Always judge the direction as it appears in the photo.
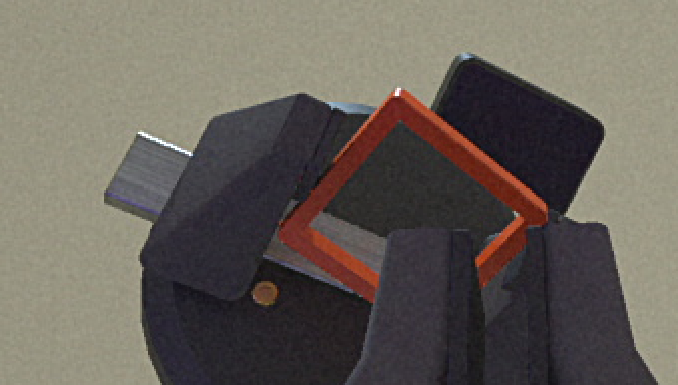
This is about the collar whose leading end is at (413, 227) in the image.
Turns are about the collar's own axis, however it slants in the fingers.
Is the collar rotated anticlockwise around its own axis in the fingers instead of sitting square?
no
